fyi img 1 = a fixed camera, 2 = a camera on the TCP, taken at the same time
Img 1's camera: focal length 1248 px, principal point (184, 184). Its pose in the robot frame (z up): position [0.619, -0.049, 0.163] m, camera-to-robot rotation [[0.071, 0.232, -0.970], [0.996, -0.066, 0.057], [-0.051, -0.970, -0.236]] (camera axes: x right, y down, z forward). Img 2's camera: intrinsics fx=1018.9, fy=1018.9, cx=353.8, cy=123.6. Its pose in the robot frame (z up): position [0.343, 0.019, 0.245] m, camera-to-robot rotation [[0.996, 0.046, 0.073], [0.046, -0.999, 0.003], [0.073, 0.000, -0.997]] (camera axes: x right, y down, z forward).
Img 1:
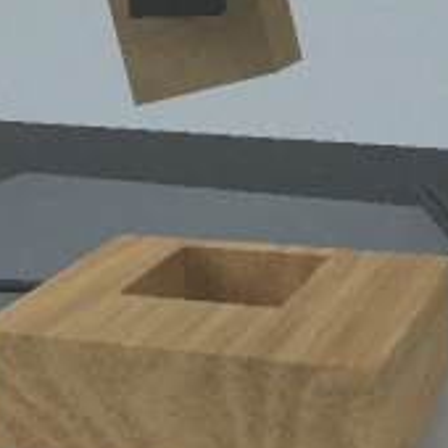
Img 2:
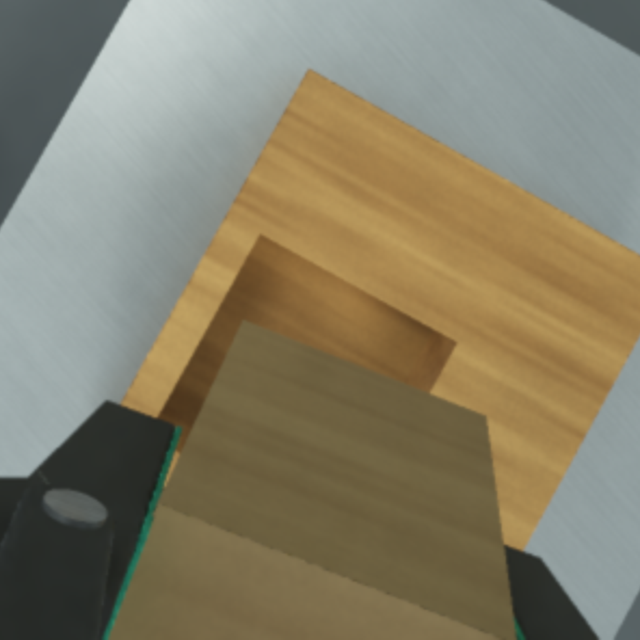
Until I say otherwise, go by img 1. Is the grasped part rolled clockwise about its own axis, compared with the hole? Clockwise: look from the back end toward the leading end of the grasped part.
No
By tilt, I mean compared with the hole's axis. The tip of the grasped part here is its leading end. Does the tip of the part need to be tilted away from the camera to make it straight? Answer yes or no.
yes
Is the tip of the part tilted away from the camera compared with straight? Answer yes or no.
no
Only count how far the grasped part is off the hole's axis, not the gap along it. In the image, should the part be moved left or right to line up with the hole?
Left
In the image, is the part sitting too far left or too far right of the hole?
Right
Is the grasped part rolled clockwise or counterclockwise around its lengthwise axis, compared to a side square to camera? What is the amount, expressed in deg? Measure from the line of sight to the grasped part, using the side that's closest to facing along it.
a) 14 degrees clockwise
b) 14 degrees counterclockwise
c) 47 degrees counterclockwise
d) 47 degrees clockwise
a
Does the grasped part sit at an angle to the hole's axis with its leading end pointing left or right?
Right
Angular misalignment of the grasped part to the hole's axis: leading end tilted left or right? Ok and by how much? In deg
11 degrees right
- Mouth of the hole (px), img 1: (227, 274)
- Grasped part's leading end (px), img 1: (222, 82)
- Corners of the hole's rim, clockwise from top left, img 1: (117, 293), (183, 245), (331, 255), (280, 308)
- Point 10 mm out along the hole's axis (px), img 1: (225, 232)
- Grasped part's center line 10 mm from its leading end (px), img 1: (210, 37)
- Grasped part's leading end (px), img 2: (318, 478)
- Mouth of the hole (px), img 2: (304, 388)
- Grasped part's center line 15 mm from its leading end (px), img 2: (304, 550)
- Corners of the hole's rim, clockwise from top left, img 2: (259, 233), (457, 342), (347, 542), (146, 435)
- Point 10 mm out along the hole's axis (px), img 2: (305, 405)
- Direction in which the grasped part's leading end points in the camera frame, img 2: [0.07, -0.18, 0.98]
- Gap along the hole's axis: 44.3 mm
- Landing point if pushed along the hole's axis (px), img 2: (308, 385)
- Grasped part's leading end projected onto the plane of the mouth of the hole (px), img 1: (230, 274)
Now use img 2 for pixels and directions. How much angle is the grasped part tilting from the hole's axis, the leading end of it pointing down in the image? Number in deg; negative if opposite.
-10
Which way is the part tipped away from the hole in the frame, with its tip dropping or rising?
rising
